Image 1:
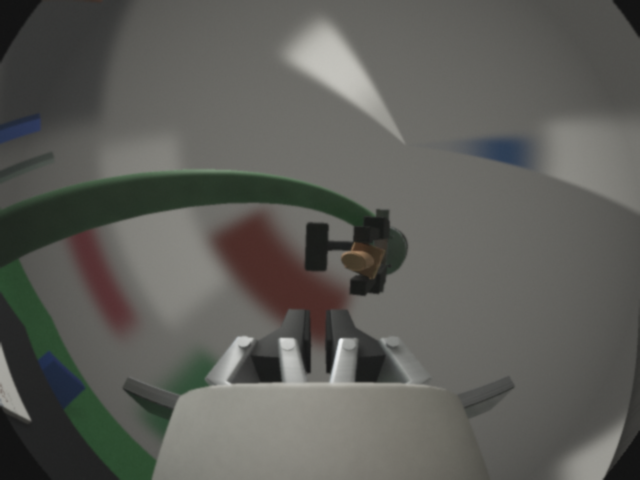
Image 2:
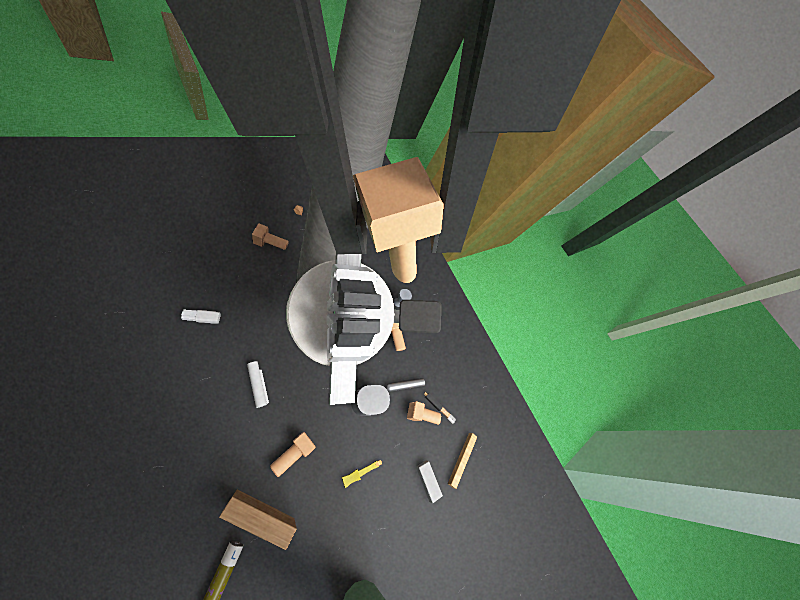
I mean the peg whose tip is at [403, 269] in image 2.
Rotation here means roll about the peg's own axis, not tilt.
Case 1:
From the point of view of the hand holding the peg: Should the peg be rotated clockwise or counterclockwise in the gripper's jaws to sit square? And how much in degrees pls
17° clockwise
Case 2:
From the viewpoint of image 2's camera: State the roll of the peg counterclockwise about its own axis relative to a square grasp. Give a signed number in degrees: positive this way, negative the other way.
17
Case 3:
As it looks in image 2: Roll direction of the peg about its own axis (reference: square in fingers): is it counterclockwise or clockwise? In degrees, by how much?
17° counterclockwise
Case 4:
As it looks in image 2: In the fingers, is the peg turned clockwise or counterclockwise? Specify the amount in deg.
17° counterclockwise
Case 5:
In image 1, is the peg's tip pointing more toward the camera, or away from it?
Toward
